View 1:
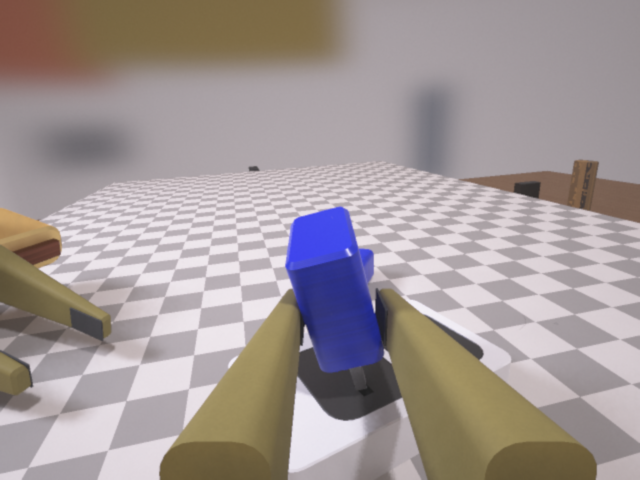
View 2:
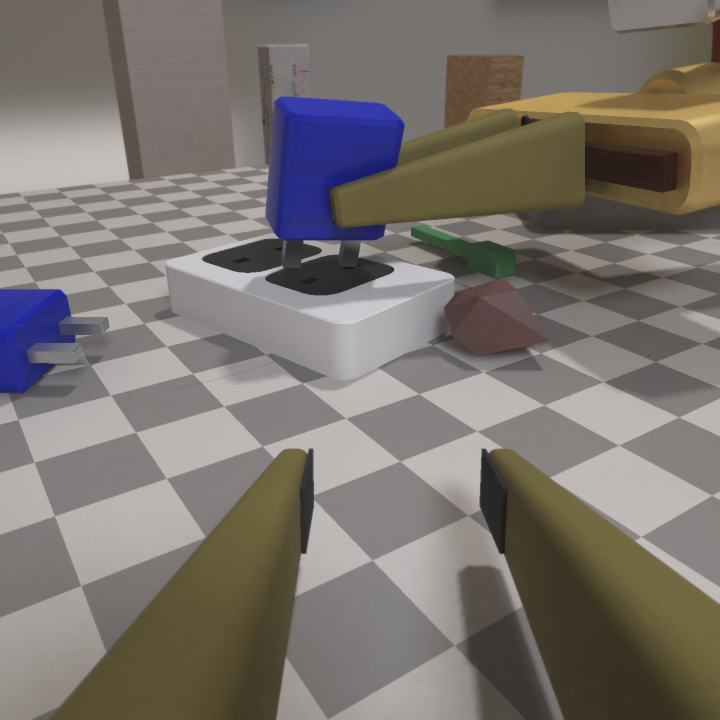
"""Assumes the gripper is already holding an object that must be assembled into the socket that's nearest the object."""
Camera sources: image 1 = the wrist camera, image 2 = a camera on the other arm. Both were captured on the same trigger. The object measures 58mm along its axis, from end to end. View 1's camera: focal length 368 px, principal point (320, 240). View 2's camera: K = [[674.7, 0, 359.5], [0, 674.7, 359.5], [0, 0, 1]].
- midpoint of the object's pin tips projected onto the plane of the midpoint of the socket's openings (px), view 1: (357, 366)
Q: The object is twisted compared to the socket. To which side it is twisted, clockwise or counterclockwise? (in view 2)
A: Clockwise
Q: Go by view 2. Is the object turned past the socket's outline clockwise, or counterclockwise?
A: clockwise
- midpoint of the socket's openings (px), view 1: (347, 371)
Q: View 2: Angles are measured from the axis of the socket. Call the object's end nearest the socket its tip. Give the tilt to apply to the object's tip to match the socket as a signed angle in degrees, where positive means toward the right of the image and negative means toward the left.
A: +9°
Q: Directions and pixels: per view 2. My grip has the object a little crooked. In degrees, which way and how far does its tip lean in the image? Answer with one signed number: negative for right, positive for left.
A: 9°
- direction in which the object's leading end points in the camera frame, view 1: [0.26, 0.88, 0.39]
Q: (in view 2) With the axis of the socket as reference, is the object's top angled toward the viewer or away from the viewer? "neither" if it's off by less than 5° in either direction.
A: toward
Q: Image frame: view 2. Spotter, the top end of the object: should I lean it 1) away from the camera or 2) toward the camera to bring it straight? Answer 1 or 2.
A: 1
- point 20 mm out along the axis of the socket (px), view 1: (345, 326)
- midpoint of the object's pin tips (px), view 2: (319, 266)
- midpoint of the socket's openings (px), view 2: (330, 273)
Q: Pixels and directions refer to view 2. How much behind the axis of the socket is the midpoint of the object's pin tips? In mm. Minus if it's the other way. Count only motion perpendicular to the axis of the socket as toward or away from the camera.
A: 3
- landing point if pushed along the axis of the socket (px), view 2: (319, 270)
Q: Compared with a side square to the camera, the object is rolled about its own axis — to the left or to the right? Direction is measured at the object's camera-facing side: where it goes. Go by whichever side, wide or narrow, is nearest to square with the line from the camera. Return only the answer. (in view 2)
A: right
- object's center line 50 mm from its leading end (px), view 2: (337, 131)
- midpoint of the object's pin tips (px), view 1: (357, 362)
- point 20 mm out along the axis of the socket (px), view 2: (328, 219)
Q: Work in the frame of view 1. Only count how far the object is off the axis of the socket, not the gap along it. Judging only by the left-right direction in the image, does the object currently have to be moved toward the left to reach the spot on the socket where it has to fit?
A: Yes
